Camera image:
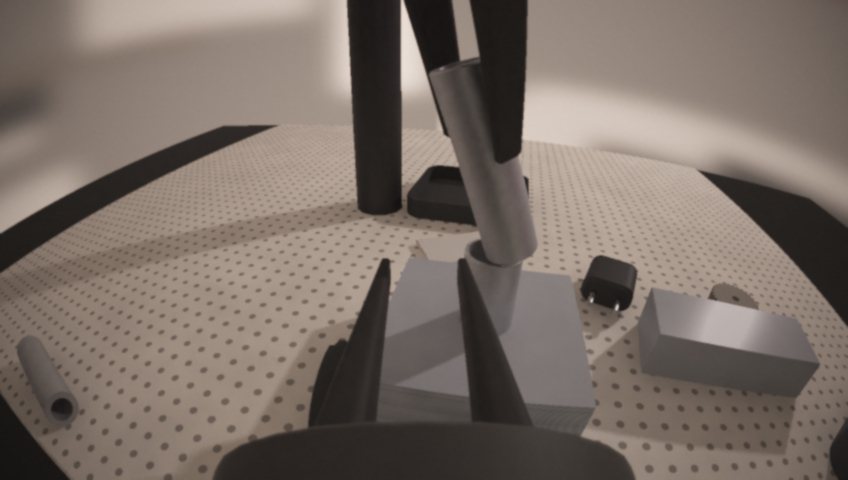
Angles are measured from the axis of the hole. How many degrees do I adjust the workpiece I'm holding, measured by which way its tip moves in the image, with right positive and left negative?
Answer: -18.7°
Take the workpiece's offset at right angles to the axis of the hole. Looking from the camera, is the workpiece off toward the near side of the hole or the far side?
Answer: Near side
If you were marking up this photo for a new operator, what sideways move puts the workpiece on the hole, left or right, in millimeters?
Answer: Left, 7.6 mm
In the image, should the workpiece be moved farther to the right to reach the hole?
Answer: No
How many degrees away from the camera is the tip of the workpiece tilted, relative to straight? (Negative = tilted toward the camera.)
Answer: 6.0°
